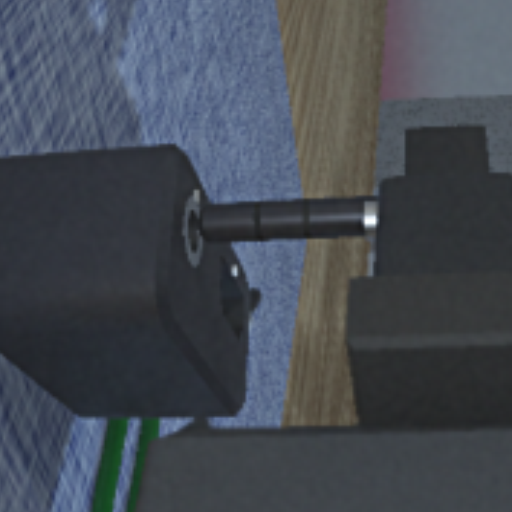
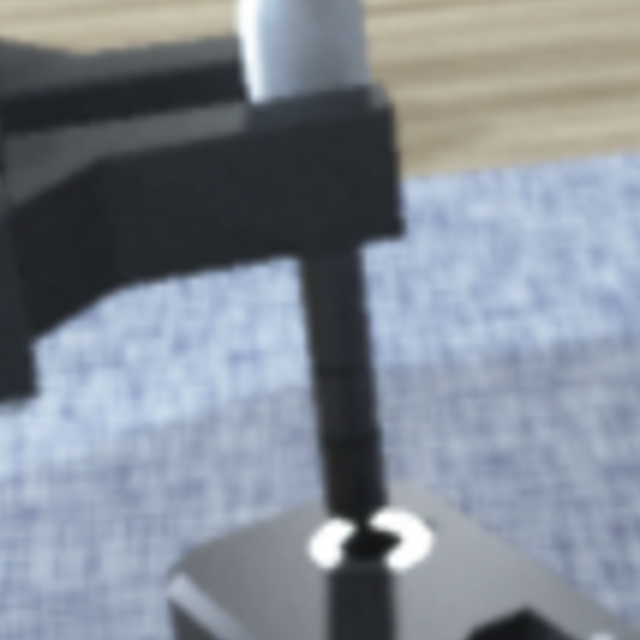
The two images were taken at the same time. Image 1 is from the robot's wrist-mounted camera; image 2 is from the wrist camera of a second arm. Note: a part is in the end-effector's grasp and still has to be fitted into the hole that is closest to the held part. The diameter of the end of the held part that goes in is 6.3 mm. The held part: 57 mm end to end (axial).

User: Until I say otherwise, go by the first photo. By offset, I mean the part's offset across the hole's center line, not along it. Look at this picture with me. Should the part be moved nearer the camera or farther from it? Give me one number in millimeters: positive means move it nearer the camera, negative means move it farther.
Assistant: -2 mm

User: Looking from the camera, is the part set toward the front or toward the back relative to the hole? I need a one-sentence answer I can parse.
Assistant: It is set toward the front.

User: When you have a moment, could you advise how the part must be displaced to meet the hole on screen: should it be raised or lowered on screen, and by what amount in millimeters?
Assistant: Lowered, 1 mm

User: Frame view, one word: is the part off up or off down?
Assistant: up

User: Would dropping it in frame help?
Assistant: Yes
